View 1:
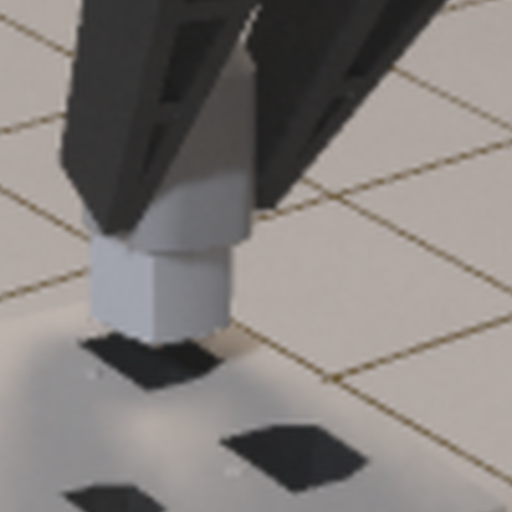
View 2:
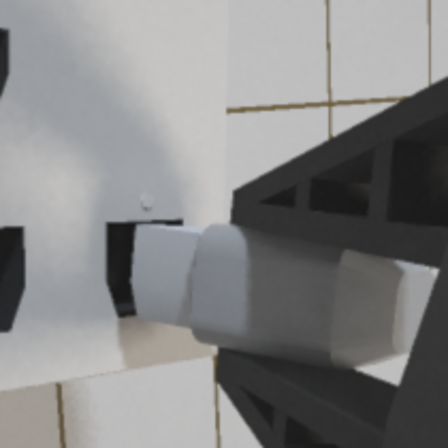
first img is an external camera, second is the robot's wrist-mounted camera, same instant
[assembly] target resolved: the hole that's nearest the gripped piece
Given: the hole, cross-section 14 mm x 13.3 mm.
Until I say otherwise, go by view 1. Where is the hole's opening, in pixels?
x=155, y=355
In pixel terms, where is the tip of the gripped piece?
x=164, y=325
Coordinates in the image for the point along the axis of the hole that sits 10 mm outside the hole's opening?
x=164, y=279
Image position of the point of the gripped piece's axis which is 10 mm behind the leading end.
x=166, y=242
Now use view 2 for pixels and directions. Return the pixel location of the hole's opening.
x=145, y=267
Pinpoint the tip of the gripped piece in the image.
x=161, y=271
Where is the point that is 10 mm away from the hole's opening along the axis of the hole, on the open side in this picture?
x=194, y=275
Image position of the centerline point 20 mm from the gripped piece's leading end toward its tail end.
x=288, y=291
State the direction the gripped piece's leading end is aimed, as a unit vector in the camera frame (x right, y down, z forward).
[-0.84, -0.13, 0.53]
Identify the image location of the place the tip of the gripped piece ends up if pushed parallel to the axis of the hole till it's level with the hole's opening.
x=140, y=268
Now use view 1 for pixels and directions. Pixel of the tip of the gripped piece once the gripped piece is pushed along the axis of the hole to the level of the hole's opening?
x=160, y=359
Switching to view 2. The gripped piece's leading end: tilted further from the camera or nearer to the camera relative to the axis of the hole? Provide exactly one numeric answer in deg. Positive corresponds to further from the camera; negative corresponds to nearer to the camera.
-11
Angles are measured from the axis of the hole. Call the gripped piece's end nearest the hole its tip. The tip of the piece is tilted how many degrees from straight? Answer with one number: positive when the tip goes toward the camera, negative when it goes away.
+11°
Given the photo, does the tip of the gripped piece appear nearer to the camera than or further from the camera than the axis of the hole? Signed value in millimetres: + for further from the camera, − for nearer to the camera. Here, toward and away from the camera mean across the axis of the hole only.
-1
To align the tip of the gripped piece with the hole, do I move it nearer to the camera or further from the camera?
Further
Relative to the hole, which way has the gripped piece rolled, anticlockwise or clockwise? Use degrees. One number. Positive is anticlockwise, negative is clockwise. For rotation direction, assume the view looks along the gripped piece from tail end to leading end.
-4
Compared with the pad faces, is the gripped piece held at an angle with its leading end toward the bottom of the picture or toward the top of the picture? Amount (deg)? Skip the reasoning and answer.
0°
